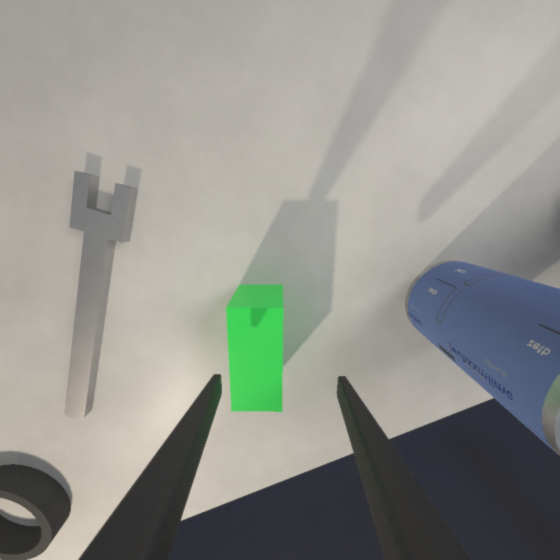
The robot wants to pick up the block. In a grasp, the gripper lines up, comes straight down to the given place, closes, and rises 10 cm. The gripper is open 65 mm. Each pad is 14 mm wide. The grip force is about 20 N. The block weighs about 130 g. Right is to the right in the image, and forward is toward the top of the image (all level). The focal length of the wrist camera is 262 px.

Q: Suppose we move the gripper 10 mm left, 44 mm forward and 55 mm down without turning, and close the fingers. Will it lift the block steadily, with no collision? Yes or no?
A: No
